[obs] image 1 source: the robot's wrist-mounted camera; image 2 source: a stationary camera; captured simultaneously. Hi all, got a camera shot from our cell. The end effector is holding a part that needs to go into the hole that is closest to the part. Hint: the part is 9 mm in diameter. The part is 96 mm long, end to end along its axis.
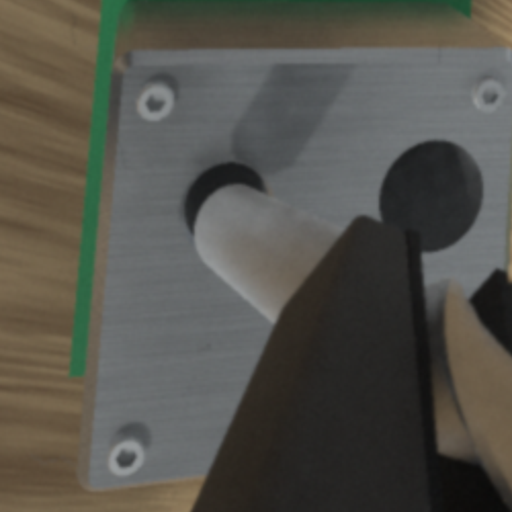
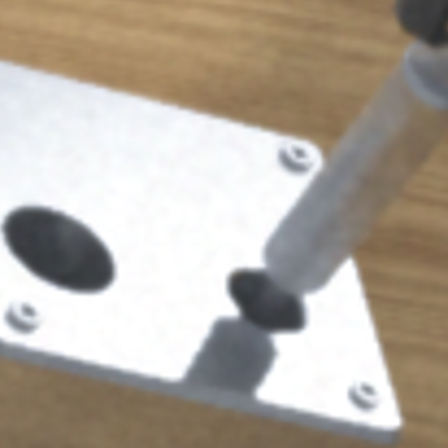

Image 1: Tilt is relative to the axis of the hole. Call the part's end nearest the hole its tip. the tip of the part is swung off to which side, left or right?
left
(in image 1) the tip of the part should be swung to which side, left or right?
right
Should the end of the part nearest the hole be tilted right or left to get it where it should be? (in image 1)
right
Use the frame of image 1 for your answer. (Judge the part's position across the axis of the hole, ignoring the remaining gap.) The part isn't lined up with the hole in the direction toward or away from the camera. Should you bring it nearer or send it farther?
Farther
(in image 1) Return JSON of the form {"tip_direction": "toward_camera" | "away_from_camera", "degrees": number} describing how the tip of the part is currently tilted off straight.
{"tip_direction": "away_from_camera", "degrees": 15}
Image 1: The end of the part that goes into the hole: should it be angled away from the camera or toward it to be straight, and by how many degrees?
Toward the camera, 15°
